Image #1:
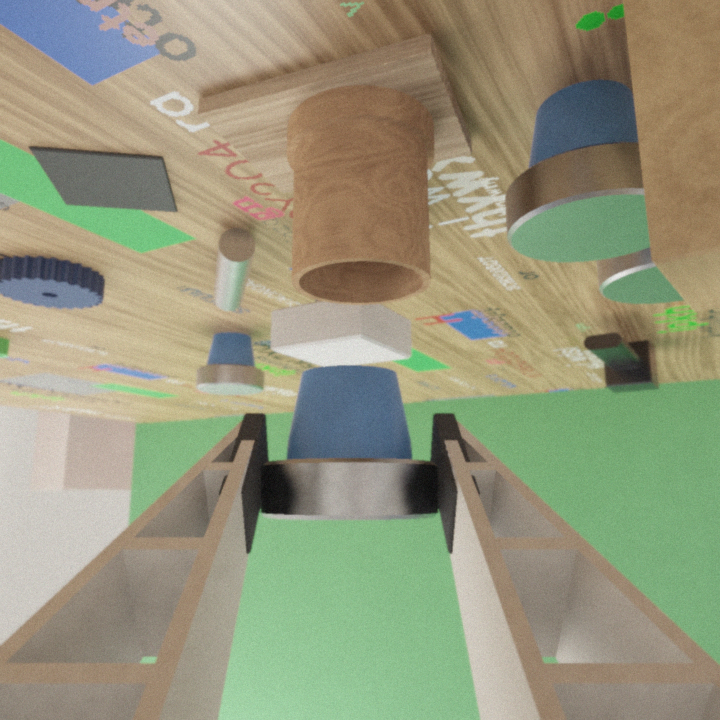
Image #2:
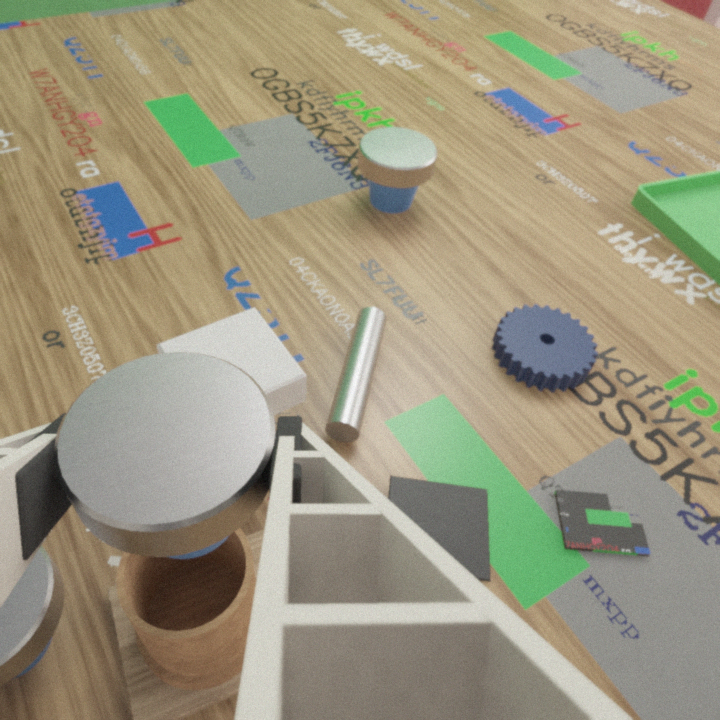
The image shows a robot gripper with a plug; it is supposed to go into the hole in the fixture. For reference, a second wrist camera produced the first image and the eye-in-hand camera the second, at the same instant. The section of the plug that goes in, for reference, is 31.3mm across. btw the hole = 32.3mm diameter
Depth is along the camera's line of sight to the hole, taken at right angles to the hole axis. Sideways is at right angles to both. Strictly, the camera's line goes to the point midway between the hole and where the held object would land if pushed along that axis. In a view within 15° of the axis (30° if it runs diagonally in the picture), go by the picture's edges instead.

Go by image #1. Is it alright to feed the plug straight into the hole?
Not yet. Move the plug 3 mm to the right and 5 mm toward the viewer. Then slide it straight in.
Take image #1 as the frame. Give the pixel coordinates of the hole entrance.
(361, 284)
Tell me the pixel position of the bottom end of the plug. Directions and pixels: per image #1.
(349, 374)
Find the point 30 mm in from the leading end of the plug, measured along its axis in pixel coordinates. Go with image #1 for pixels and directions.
(349, 492)
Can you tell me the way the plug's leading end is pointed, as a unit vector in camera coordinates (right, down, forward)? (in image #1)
[0.00, -0.98, 0.21]
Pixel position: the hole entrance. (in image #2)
(185, 568)
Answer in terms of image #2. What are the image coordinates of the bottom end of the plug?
(189, 510)
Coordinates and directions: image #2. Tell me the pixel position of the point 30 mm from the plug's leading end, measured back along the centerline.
(171, 444)
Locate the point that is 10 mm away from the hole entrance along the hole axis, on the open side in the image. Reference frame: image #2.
(180, 553)
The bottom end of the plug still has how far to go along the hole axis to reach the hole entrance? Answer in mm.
23 mm
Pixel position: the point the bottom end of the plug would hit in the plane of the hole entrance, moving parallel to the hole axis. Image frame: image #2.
(199, 549)
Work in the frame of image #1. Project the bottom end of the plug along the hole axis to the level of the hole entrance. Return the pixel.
(349, 290)
